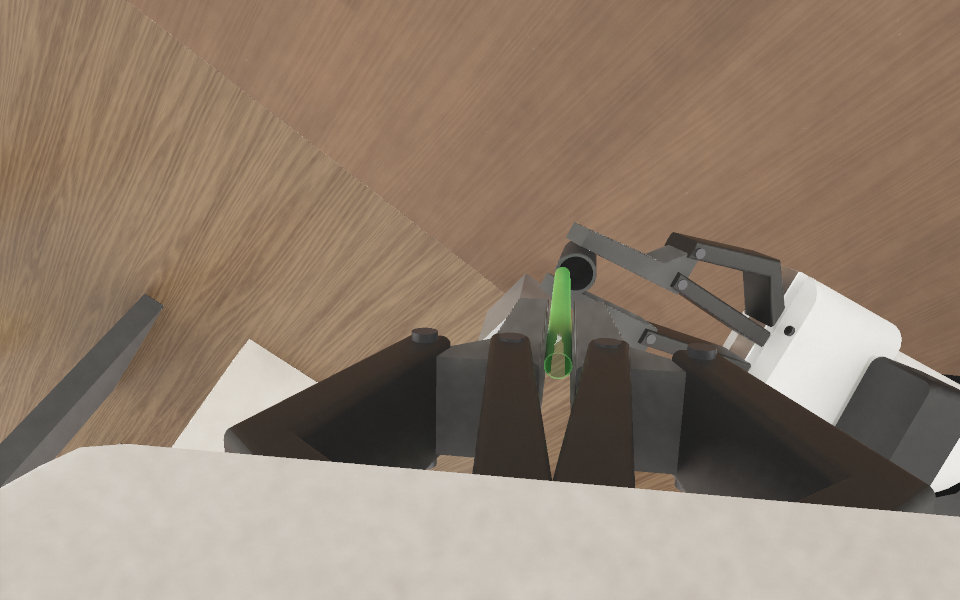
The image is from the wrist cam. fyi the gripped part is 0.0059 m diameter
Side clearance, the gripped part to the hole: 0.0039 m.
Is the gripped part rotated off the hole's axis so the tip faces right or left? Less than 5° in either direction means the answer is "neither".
neither

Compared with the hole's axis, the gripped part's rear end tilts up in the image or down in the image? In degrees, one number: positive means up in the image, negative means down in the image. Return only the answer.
0

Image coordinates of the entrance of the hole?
(575, 273)

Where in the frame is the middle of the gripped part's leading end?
(562, 274)

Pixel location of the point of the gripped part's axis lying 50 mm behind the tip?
(561, 299)

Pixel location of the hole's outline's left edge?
(558, 273)

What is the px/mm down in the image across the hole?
2.5

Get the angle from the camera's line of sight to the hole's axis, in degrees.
9°

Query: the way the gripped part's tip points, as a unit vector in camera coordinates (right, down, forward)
[0.14, -0.20, 0.97]

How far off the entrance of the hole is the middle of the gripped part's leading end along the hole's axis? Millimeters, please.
Can't tell exactly from nearly end-on: roughly 0 to 14 mm. A look from the side would help.

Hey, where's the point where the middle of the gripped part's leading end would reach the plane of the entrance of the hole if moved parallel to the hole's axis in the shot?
(562, 273)

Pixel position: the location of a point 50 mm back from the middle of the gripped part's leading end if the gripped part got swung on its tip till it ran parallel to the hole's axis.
(554, 299)

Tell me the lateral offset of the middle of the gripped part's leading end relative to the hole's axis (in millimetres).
5 mm
